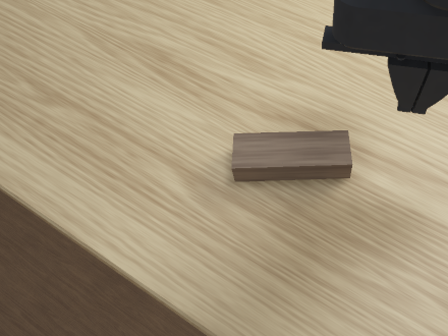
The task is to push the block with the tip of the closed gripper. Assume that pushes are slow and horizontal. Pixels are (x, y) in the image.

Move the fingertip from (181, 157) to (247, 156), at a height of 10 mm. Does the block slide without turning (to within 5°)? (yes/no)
yes

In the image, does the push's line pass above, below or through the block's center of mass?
Through it
